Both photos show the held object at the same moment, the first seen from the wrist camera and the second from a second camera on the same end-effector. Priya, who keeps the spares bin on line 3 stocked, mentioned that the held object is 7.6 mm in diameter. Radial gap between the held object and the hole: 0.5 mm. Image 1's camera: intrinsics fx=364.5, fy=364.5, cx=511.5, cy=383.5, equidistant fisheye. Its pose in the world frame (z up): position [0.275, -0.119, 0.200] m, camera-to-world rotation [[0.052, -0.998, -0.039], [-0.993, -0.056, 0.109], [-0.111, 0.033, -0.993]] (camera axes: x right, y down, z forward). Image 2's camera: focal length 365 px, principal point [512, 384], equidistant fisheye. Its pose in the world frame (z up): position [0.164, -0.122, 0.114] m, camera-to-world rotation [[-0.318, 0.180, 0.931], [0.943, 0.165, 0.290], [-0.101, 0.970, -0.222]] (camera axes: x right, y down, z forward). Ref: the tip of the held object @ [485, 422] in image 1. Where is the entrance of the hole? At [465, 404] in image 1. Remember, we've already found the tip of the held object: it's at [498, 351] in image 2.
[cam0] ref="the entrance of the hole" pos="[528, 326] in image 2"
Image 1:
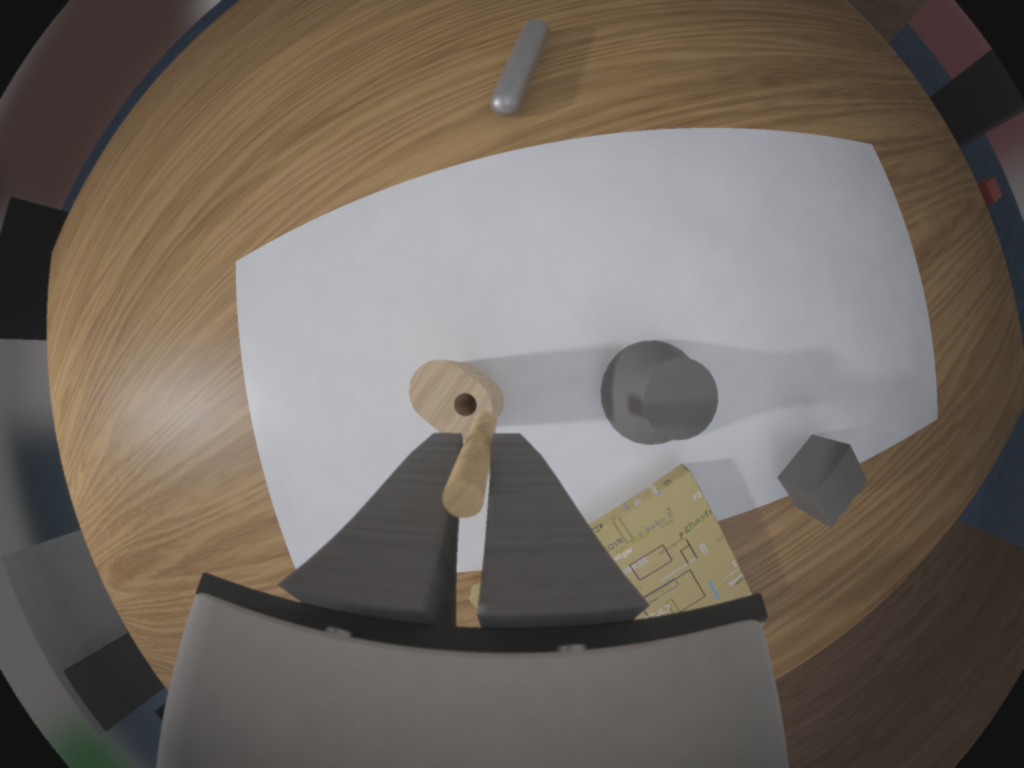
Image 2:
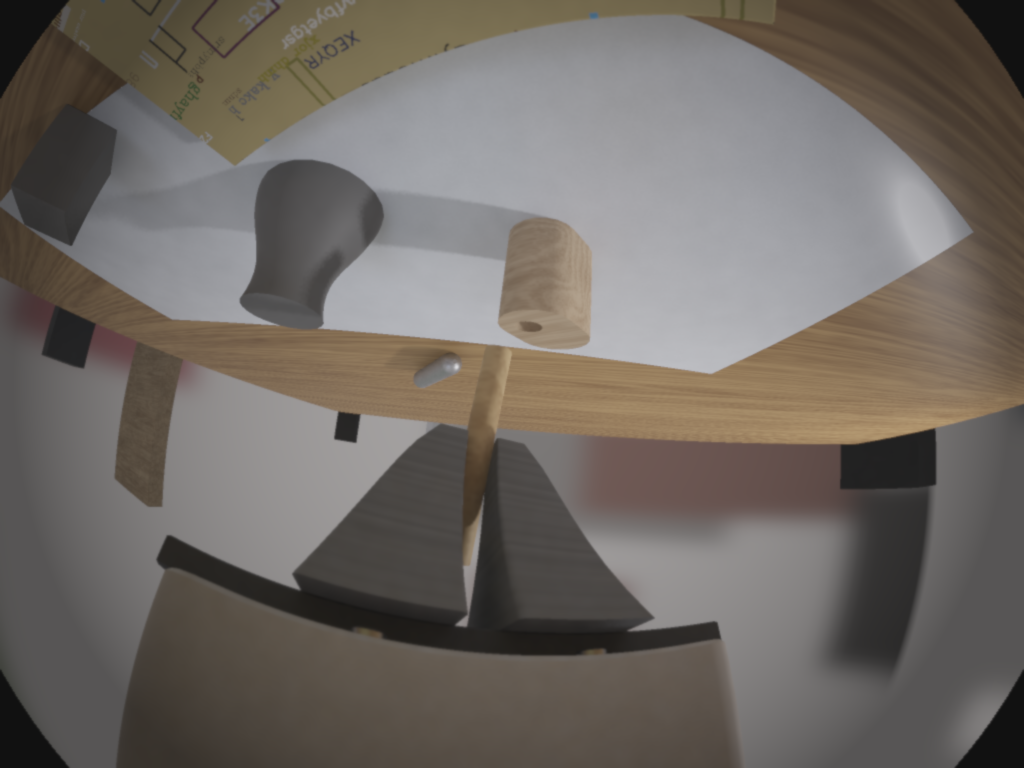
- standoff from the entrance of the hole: 11.1 mm
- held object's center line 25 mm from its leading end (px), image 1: [478, 445]
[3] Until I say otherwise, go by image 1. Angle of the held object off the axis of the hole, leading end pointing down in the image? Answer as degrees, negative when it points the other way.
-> -6
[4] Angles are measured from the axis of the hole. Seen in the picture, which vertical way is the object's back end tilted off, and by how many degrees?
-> Down, 6°
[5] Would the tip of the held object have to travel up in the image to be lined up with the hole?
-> yes
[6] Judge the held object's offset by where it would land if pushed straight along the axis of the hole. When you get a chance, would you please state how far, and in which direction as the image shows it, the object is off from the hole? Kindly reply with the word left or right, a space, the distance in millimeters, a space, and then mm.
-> right 9.5 mm
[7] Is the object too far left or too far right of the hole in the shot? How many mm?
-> Right, 9.5 mm
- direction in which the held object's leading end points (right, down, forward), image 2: [0.18, -0.92, 0.35]
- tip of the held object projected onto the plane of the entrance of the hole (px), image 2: [502, 315]
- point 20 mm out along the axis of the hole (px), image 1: [450, 410]
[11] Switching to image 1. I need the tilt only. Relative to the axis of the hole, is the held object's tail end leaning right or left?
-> right
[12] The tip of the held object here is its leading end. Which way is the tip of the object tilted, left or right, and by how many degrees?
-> Left, 6 degrees
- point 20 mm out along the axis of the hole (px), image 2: [522, 390]
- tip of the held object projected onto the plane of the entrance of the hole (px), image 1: [491, 418]
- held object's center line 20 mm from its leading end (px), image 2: [483, 419]
